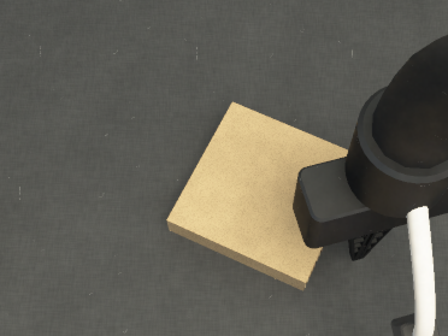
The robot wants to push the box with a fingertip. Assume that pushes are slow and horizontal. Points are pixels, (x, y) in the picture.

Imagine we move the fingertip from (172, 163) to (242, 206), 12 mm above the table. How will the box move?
It slides, and turns counterclockwise by about 15° (seen from above).

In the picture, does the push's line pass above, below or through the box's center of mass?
Below it

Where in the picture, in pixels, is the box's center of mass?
(266, 193)

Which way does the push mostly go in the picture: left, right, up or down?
right
